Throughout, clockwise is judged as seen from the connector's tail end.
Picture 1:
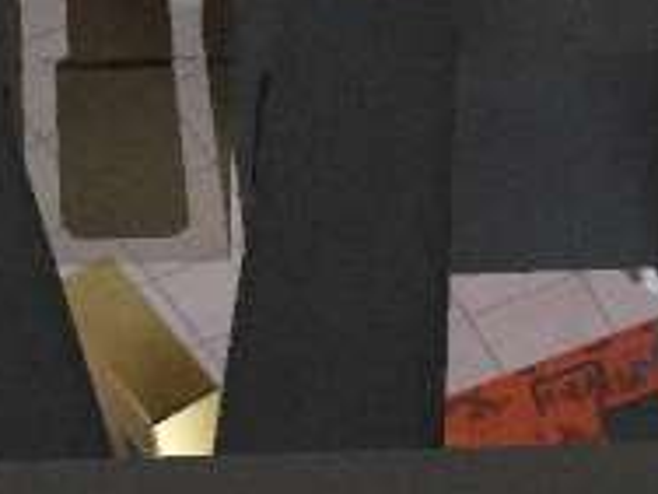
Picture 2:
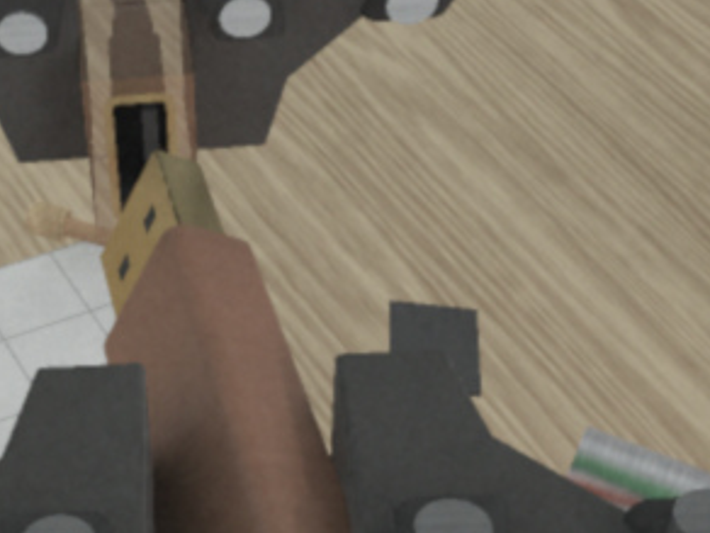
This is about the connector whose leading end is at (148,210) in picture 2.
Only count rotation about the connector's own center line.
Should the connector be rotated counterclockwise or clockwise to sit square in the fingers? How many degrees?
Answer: counterclockwise, 28°
